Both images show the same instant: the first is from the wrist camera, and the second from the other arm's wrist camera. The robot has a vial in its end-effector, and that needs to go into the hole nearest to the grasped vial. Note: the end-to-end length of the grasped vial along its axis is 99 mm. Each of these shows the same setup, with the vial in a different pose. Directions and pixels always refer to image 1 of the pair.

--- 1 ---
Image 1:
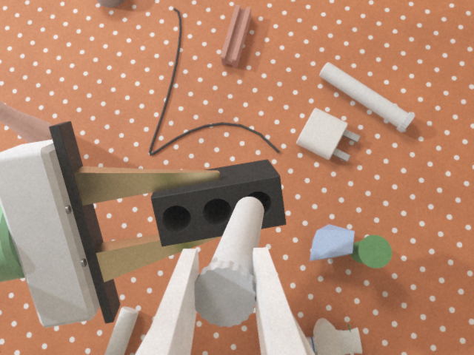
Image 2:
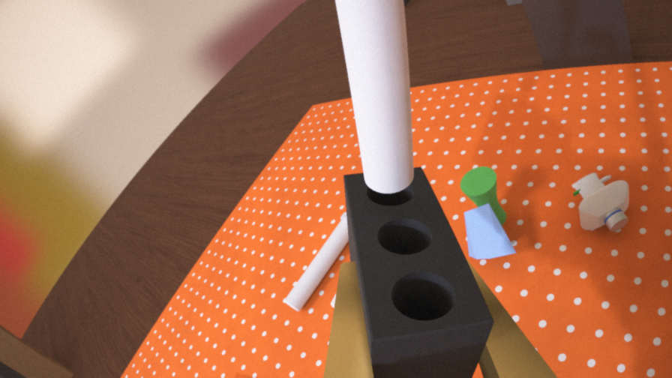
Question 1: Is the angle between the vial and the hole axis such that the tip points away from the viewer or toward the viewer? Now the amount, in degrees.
away, 7 deg

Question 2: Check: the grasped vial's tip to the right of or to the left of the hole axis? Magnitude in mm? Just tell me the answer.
left, 6 mm

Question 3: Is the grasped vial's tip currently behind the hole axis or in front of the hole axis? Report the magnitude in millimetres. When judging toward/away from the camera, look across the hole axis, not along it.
in front, 3 mm
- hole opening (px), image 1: (257, 205)
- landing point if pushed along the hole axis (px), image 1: (247, 204)

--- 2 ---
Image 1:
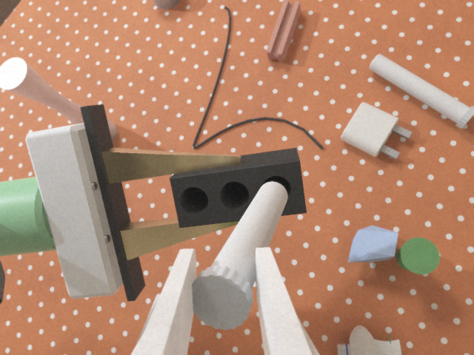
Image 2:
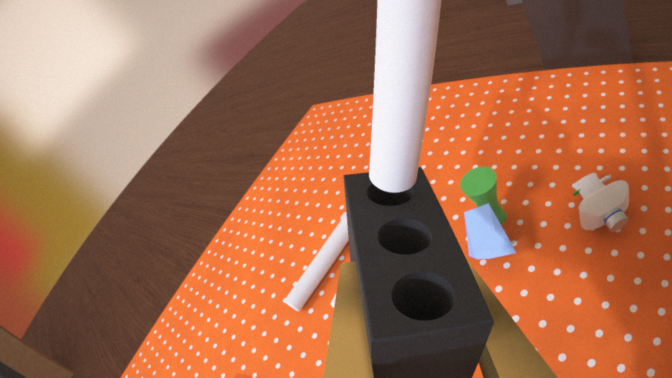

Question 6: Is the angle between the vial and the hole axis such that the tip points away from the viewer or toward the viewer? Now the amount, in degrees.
toward, 5 deg

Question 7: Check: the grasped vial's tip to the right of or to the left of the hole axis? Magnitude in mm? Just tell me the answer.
left, 1 mm

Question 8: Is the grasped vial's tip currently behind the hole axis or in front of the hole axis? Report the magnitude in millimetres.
behind, 1 mm
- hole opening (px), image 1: (276, 190)
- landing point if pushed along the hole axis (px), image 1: (273, 191)

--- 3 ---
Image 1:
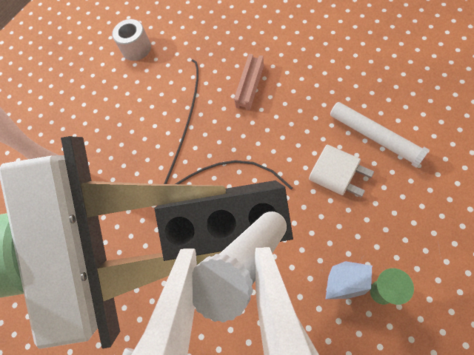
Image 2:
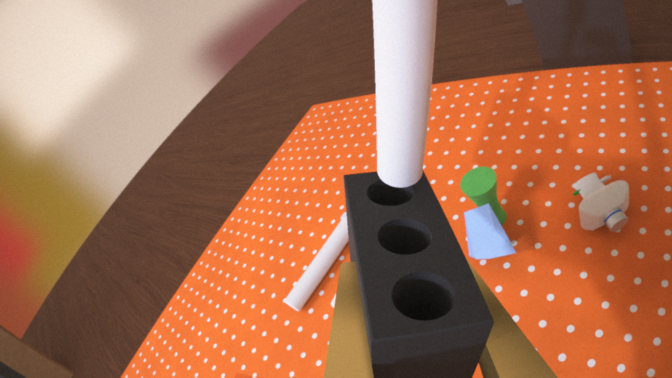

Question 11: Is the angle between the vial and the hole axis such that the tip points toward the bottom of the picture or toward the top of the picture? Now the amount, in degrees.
up, 1 deg

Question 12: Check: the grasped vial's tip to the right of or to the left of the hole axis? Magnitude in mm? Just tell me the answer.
right, 5 mm

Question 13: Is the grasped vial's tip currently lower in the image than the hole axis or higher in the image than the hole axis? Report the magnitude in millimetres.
lower, 4 mm
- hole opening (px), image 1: (263, 217)
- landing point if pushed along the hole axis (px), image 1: (271, 223)

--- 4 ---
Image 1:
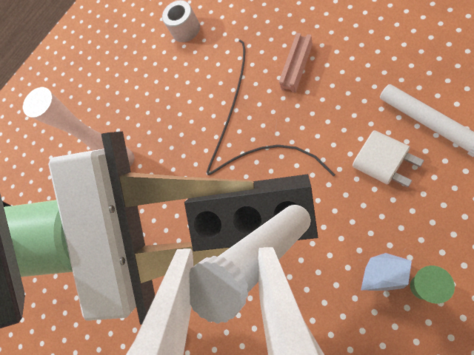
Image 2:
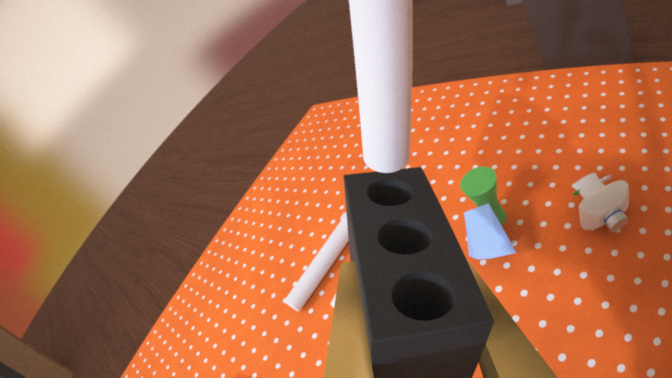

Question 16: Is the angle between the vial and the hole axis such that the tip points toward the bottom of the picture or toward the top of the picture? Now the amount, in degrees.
down, 1 deg

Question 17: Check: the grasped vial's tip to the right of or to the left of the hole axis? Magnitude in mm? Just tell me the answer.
right, 5 mm

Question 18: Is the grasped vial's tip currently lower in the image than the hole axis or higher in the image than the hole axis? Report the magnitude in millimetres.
higher, 1 mm
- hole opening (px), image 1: (288, 215)
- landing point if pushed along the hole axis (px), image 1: (296, 213)

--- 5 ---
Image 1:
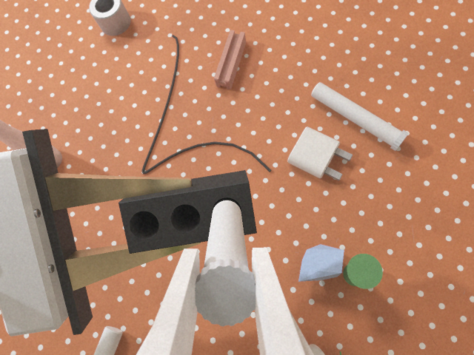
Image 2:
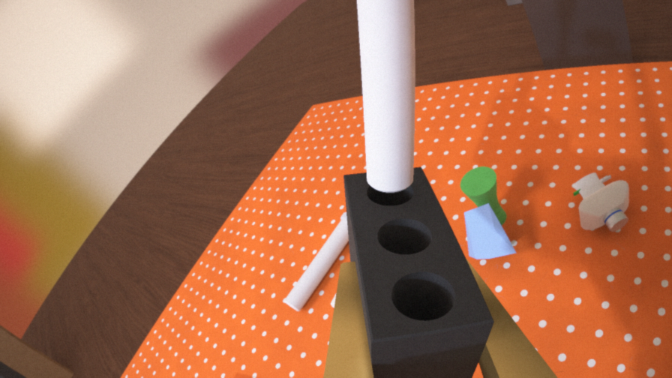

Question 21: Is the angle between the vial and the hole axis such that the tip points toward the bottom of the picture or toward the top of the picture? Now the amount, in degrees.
0 deg

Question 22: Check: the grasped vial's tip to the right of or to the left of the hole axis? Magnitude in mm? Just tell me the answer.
0 mm

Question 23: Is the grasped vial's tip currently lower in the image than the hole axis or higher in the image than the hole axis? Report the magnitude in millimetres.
0 mm
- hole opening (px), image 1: (226, 211)
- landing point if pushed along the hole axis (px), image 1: (226, 211)

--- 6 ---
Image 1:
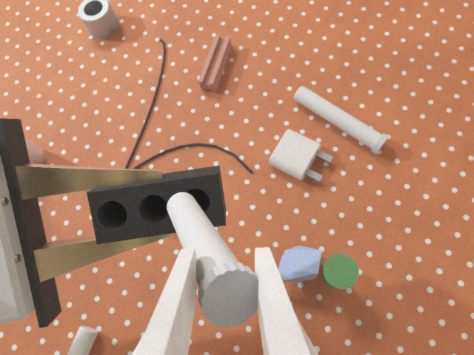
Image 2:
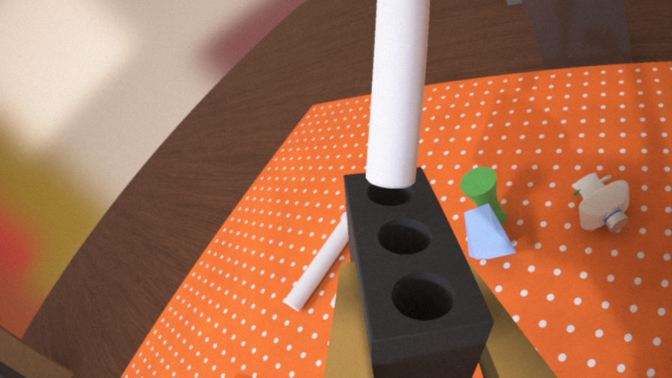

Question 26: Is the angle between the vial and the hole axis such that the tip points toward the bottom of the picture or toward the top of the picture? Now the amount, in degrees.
up, 6 deg

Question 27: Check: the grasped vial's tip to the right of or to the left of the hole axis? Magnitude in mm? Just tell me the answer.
left, 7 mm

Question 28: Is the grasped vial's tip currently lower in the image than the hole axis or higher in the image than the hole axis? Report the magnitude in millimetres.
0 mm
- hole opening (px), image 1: (195, 203)
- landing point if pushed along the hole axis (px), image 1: (183, 202)
